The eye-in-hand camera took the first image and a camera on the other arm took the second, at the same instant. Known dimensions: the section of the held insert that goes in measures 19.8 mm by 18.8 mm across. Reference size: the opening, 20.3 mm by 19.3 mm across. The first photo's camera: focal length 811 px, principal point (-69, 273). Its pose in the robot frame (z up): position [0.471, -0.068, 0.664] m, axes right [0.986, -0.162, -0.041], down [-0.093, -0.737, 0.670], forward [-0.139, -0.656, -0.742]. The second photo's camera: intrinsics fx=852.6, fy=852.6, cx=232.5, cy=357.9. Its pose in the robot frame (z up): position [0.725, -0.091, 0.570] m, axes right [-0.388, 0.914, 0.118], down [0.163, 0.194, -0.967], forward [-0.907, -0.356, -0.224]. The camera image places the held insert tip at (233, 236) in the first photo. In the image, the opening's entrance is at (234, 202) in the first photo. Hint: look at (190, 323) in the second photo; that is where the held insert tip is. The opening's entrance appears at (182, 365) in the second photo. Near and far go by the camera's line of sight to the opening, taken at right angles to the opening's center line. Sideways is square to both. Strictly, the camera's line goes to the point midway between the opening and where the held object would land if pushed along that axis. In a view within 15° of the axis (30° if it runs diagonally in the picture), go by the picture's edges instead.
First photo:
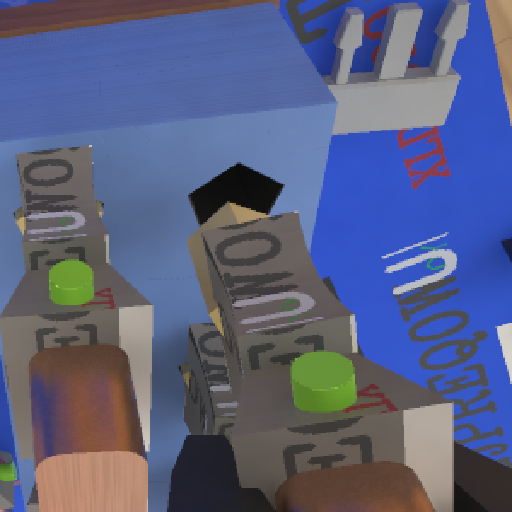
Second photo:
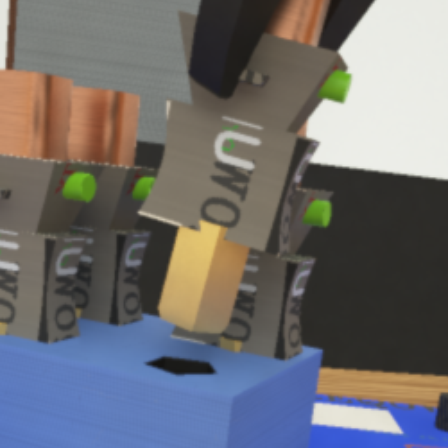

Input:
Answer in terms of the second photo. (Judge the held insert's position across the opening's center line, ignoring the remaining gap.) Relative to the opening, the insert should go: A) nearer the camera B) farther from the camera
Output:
A

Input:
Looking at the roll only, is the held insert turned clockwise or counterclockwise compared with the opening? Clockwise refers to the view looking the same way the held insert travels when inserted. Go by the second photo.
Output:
counterclockwise

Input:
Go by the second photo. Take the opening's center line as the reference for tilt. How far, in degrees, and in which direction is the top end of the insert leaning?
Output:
9° to the right

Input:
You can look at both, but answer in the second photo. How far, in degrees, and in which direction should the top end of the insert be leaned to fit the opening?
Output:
9° to the left

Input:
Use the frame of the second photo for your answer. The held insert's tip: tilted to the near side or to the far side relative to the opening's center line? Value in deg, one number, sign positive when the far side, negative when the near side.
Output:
2

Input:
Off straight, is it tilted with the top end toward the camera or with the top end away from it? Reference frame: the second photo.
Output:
Top toward
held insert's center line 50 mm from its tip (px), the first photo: (295, 392)
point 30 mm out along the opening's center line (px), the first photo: (270, 292)
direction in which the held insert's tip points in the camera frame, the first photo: [0.10, -0.56, 0.82]
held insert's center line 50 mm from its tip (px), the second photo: (238, 146)
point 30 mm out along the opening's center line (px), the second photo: (193, 259)
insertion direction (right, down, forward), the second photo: [-0.12, 0.97, 0.22]
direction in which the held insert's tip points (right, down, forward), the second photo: [-0.27, 0.93, 0.24]
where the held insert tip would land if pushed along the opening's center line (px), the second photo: (186, 364)
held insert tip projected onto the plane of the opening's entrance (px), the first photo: (221, 204)
